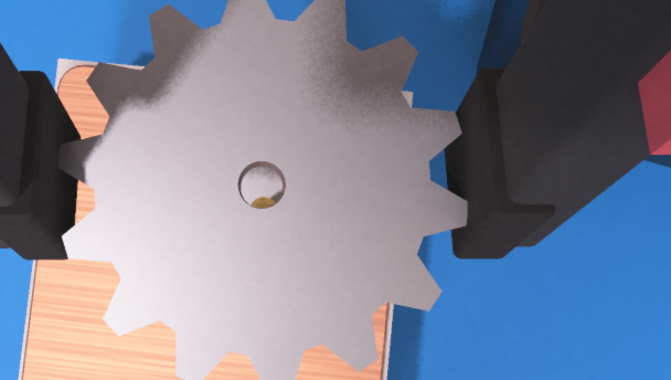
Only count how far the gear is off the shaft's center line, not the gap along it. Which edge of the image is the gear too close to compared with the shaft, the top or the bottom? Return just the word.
top
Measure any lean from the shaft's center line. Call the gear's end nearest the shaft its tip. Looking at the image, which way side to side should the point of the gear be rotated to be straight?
Right
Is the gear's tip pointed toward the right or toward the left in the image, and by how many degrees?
Toward the left, 3°
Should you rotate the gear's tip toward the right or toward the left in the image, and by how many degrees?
Toward the right, 3°
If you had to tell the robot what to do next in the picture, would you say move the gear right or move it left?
I'd say move it left.
